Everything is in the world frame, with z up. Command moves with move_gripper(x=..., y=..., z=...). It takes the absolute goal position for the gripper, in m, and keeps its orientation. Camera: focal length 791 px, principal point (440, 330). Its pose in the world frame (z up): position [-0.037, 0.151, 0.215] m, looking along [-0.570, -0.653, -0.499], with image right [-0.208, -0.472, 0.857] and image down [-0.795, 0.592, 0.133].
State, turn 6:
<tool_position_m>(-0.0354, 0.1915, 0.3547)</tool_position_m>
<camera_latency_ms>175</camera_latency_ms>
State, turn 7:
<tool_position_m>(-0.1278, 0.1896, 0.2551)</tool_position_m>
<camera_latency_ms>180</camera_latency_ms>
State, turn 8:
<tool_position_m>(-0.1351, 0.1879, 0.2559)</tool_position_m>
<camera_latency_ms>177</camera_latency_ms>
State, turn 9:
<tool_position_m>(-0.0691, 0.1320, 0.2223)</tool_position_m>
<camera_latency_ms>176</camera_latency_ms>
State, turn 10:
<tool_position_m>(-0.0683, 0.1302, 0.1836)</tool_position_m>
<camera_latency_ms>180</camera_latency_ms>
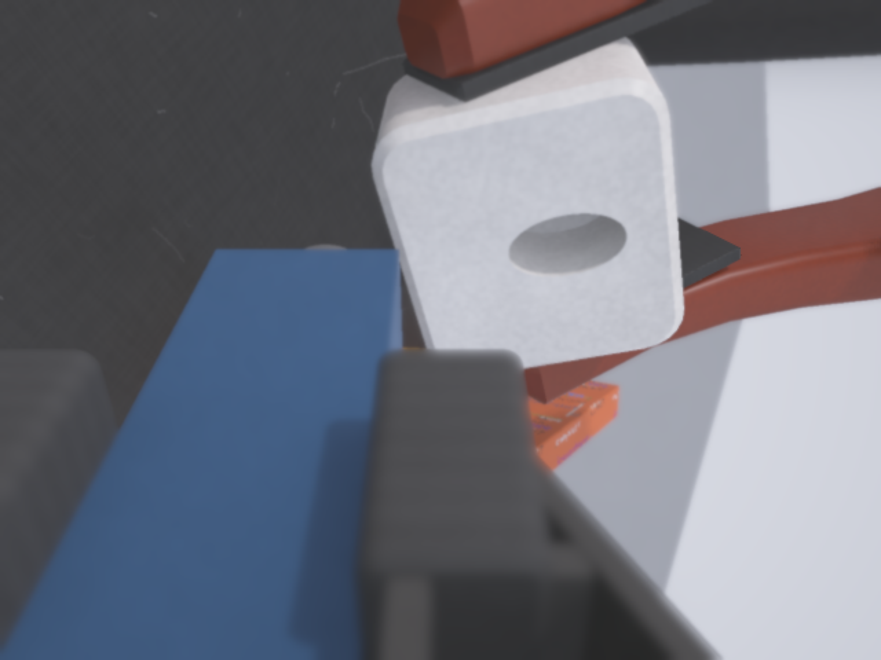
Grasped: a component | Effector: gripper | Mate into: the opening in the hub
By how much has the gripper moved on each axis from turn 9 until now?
(0.0008, -0.0018, -0.0387)
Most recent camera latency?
180 ms
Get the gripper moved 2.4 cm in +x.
move_gripper(x=-0.0443, y=0.1302, z=0.1836)
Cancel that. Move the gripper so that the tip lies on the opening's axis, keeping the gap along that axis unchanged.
move_gripper(x=-0.0733, y=0.1200, z=0.2036)
